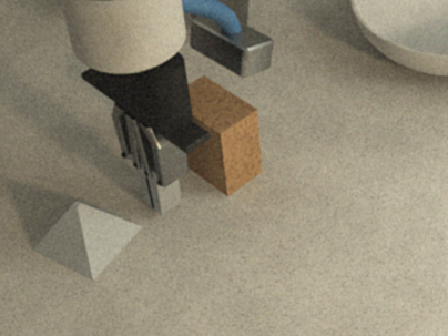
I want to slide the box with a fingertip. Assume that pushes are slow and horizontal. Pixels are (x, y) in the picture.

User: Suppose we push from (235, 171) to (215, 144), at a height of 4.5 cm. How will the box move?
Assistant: It slides, and turns clockwise by about 5° (seen from above).
